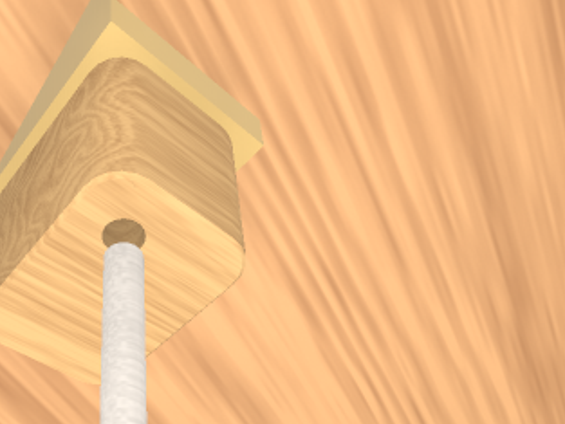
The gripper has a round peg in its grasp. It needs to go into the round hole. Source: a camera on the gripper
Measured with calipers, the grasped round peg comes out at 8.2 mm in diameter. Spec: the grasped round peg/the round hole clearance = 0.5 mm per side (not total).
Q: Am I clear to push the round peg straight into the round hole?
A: Yes. It's lined up and straight, so slide it straight in.
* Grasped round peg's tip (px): [123, 258]
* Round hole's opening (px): [123, 236]
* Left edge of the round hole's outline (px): [101, 236]
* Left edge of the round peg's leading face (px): [103, 258]
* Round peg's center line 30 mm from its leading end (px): [123, 372]
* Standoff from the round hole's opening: 0.66 cm
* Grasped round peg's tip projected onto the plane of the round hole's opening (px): [123, 236]
